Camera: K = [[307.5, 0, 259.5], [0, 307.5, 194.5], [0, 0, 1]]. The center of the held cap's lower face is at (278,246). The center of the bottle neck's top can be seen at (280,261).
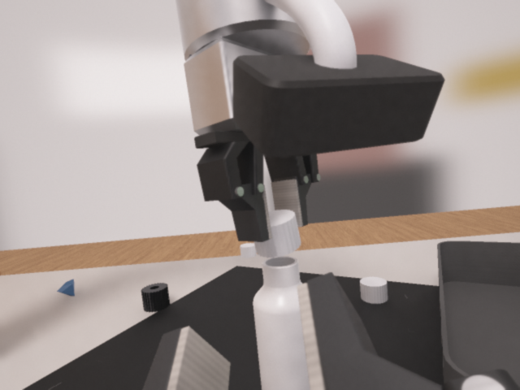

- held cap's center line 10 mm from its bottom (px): (275,231)
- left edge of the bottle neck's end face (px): (262,262)
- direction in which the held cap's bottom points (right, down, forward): [0.22, 0.94, 0.25]
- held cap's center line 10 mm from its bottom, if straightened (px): (277,230)
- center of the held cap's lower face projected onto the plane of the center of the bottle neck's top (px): (279,261)
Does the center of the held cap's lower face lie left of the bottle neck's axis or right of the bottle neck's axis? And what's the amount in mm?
0.1 mm left
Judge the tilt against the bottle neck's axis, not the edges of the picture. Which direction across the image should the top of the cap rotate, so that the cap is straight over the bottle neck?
Right
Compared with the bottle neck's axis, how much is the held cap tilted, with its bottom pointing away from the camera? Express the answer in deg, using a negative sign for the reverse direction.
10
